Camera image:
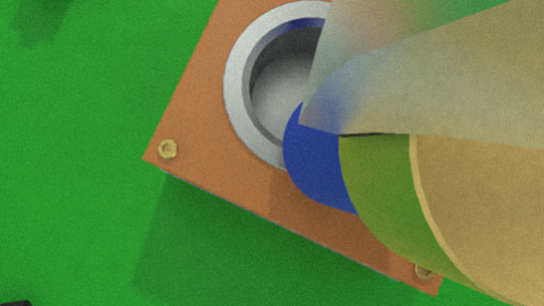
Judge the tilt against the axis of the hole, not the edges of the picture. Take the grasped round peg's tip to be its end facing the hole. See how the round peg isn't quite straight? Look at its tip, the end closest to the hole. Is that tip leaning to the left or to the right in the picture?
Left
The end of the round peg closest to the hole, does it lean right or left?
It leans left.
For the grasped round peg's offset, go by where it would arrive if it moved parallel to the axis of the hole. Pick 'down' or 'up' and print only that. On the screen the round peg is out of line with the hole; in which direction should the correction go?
up
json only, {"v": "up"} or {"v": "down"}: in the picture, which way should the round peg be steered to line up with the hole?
{"v": "up"}
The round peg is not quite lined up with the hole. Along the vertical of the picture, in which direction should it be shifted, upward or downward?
Upward
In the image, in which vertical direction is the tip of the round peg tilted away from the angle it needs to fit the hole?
Up
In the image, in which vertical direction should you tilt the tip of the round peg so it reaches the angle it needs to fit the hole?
Down
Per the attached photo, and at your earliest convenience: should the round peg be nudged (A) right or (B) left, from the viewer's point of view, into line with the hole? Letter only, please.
B
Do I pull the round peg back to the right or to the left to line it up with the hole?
left
